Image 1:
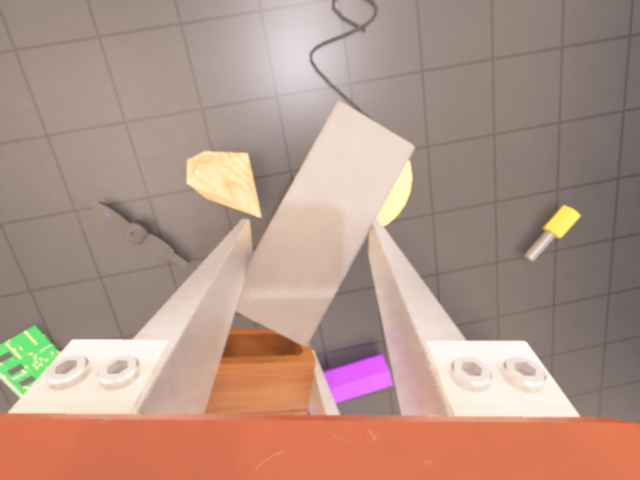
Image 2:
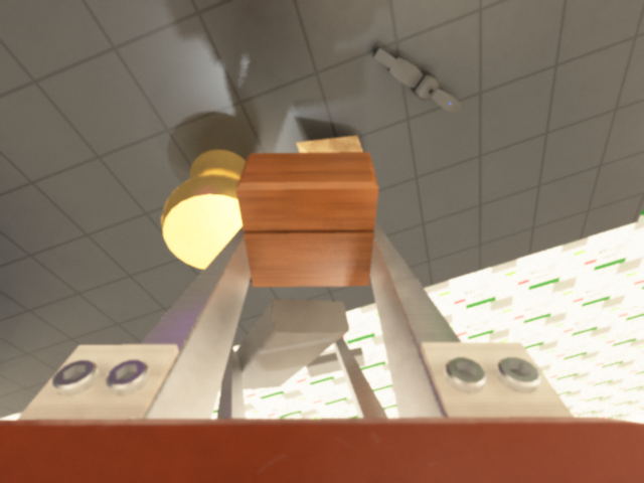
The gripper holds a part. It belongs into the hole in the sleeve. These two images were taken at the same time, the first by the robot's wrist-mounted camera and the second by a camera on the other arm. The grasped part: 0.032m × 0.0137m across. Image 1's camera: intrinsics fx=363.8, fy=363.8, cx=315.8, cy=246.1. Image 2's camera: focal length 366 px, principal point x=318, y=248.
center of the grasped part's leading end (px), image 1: x=267, y=322
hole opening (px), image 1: x=260, y=344
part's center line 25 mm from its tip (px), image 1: x=300, y=261
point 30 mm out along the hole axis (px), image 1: x=267, y=277
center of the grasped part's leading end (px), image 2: x=311, y=316
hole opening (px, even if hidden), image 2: x=311, y=264
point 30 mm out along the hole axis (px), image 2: x=313, y=316
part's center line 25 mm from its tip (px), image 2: x=289, y=339
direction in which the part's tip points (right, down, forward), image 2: [0.41, -0.55, -0.73]
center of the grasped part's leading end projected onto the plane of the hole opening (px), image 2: x=310, y=284
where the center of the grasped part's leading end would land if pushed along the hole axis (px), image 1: x=262, y=361

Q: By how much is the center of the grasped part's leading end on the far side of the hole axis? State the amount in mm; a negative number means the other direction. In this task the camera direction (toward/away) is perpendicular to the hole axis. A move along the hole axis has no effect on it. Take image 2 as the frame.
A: -11

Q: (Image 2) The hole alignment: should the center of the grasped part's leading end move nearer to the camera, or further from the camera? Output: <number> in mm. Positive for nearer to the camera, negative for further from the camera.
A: -11

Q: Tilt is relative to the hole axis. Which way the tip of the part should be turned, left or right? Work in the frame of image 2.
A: It should be turned to the left.

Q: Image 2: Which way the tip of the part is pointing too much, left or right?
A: It points too much to the right.

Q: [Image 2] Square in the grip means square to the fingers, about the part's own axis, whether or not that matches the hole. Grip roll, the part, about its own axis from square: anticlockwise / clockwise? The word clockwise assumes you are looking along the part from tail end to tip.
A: anticlockwise

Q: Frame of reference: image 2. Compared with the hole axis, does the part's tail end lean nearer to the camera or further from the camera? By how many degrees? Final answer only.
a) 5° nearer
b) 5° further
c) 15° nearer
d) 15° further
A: d

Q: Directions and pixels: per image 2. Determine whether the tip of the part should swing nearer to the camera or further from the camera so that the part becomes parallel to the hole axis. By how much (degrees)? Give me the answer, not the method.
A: 15° further

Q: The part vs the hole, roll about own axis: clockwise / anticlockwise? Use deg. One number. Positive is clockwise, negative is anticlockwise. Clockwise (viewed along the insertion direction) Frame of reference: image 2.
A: +14

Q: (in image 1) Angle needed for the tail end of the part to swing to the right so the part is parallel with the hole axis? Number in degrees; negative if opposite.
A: -23

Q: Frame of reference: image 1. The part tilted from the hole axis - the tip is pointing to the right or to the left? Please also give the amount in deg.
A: 23° left
